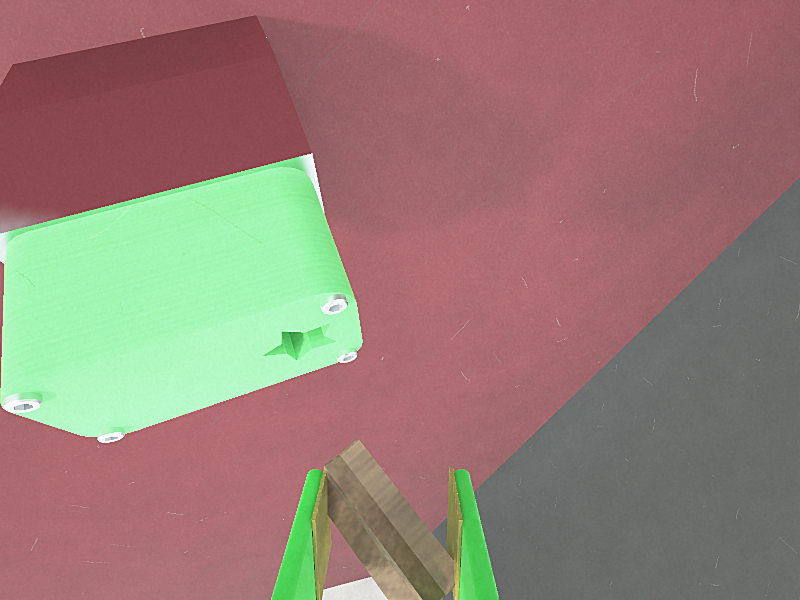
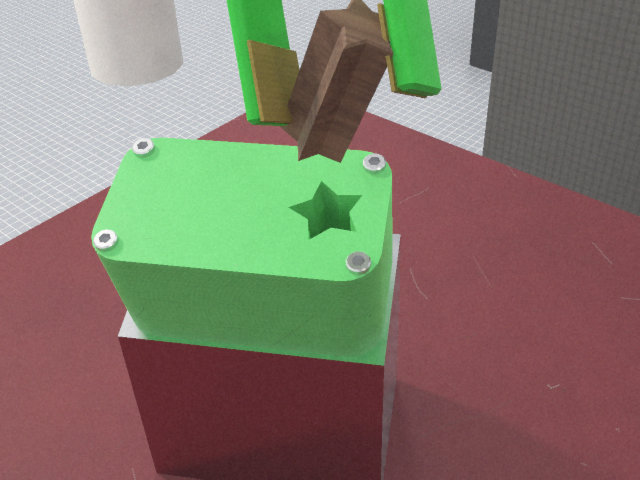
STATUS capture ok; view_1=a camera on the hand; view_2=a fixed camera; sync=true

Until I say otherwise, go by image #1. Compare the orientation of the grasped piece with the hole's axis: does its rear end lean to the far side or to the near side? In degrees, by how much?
far side, 1°
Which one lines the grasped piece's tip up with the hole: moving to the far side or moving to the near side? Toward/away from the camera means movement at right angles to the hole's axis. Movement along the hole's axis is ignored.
near side
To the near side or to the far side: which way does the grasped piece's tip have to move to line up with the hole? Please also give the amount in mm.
near side, 3.6 mm
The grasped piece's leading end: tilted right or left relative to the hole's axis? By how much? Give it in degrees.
left, 20°
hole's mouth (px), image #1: (302, 343)
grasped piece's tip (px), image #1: (336, 460)
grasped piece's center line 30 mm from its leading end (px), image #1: (416, 568)
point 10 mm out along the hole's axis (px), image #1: (311, 376)
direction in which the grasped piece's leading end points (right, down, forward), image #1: [-0.65, -0.70, 0.32]
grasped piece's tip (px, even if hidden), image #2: (314, 139)
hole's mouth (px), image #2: (327, 210)
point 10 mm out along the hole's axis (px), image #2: (324, 186)
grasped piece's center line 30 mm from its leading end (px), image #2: (352, 49)
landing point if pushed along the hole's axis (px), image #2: (324, 220)
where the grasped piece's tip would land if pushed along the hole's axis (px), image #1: (303, 348)
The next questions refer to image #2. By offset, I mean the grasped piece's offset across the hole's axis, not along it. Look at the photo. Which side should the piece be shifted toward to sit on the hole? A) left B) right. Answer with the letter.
B
